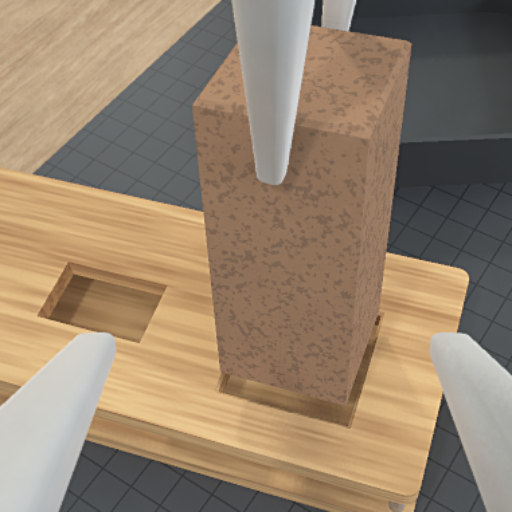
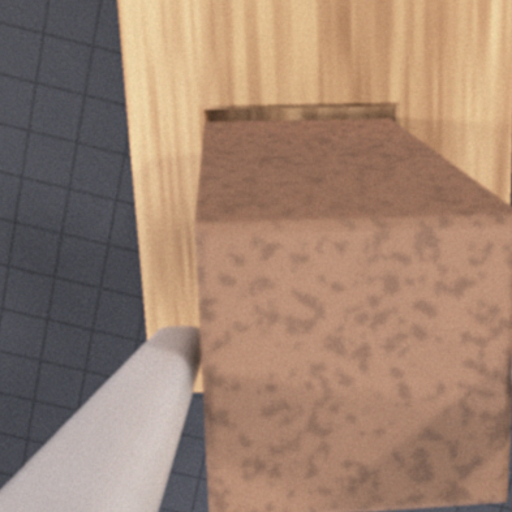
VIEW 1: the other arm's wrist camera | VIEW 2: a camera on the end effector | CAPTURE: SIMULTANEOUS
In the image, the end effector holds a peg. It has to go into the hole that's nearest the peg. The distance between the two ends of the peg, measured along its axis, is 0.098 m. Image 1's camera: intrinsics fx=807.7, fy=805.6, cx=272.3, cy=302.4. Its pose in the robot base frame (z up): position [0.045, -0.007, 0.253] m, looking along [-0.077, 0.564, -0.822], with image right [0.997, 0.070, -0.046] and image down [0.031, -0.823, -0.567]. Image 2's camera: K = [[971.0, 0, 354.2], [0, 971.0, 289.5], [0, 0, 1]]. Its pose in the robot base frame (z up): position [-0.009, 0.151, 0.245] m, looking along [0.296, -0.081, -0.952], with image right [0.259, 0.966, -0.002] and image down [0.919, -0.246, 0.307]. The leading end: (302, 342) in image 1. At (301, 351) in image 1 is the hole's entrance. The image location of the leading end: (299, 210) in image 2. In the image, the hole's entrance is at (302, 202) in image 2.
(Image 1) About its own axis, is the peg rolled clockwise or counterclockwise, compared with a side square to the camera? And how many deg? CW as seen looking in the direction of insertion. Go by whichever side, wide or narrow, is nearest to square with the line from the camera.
Clockwise, 17°
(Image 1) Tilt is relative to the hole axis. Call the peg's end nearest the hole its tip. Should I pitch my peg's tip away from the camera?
Yes.
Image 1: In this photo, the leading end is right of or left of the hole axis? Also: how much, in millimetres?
0 mm
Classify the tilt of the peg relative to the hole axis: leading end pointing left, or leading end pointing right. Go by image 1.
Left
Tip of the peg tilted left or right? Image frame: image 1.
Left
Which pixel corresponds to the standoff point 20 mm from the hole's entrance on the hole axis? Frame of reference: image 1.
(300, 316)
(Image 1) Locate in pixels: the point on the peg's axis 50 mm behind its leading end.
(304, 224)
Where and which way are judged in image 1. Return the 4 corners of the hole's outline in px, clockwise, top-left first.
(260, 285), (381, 314), (348, 425), (217, 390)
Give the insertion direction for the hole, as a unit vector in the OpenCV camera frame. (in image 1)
[0.05, 0.57, 0.82]
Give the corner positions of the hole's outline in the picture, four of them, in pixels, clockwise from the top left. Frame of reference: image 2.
(203, 110), (395, 106), (396, 290), (214, 293)
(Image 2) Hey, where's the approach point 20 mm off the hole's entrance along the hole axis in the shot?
(297, 224)
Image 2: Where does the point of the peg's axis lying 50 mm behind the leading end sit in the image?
(323, 272)
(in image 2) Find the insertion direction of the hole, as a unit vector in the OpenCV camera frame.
[0.00, -0.31, 0.95]
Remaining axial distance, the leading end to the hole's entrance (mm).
6 mm
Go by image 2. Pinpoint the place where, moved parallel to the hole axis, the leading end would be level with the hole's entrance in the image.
(301, 204)
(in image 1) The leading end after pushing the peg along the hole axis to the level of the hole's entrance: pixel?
(302, 352)
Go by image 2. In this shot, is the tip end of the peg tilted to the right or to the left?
It's tilted to the left.
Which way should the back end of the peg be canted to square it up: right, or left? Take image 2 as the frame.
It should be canted left.
